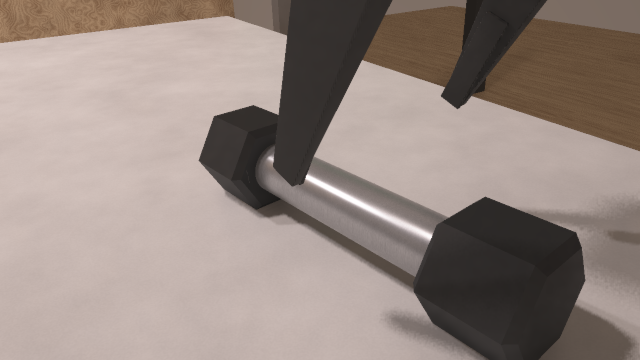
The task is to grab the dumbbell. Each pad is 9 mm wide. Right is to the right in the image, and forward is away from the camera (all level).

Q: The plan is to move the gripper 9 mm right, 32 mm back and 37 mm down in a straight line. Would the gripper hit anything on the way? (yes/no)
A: no
